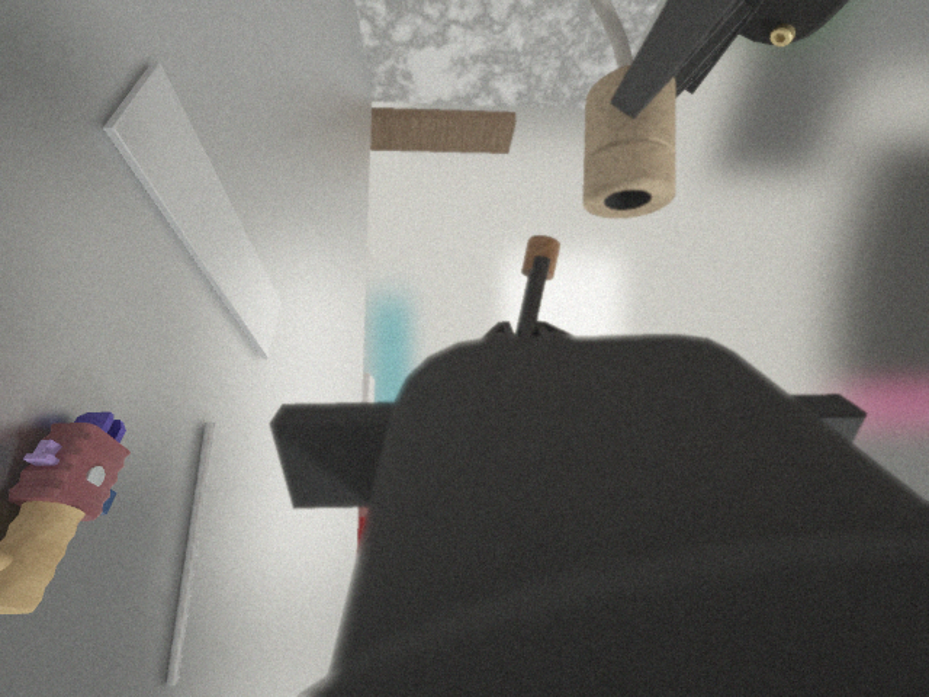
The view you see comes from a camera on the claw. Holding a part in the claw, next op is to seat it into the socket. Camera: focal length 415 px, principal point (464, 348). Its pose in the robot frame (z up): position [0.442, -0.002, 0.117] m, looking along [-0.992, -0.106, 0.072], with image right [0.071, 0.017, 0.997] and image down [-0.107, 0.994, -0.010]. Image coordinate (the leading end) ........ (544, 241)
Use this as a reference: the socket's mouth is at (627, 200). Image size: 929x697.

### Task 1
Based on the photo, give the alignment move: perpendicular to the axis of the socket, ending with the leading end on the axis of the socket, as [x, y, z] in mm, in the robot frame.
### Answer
[22.2, 0.9, 11.3]
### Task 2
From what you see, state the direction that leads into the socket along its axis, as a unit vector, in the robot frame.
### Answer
[0.00, -1.00, 0.07]
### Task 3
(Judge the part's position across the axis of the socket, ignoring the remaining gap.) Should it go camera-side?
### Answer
Yes.
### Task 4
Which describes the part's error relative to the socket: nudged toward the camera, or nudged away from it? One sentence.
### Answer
It's nudged away from the camera.
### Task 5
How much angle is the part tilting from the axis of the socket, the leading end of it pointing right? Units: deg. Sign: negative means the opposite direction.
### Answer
9
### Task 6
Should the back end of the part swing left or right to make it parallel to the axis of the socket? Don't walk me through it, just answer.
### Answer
Right
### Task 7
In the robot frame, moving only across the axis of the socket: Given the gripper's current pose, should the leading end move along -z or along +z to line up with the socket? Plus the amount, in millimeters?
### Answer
11 mm +z
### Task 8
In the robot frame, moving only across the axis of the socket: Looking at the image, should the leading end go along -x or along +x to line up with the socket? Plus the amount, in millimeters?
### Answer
22 mm +x
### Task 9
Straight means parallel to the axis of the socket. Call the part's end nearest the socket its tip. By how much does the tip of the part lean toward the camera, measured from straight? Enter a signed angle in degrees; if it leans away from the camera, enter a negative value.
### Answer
-3°
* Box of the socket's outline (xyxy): [603, 189, 652, 210]
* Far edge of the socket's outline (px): (624, 210)
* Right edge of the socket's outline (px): (651, 198)
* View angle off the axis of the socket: 64°
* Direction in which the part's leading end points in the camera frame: [0.23, -0.97, 0.12]
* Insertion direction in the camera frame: [0.06, -0.99, 0.11]
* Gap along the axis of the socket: 1 mm
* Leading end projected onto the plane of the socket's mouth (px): (544, 236)
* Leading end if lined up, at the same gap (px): (627, 207)
